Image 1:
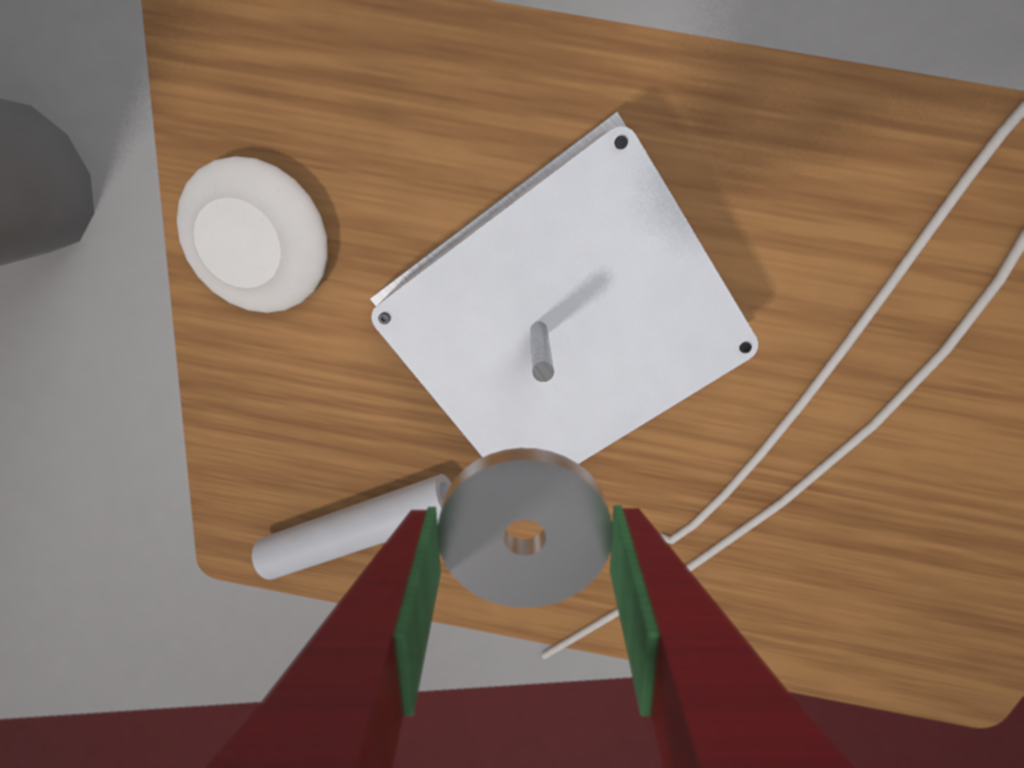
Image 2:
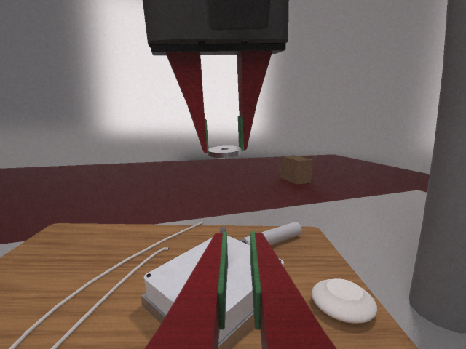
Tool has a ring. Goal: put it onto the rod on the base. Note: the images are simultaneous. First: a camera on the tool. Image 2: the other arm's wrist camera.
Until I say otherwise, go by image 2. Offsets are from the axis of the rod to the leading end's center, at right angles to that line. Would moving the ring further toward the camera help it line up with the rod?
Yes

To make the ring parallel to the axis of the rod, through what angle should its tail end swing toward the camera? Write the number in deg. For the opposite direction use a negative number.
0

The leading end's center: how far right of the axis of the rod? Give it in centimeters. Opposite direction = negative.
0.59
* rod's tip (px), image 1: [543, 371]
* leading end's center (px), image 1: [524, 522]
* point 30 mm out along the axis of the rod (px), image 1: [547, 410]
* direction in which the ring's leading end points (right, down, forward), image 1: [0.01, -0.36, 0.93]
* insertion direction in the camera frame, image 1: [0.01, -0.36, 0.93]
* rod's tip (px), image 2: [222, 228]
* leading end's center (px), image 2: [224, 154]
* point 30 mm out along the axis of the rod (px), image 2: [221, 201]
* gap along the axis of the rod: 7.71 cm
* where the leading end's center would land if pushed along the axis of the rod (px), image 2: [228, 226]
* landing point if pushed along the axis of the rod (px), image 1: [523, 378]
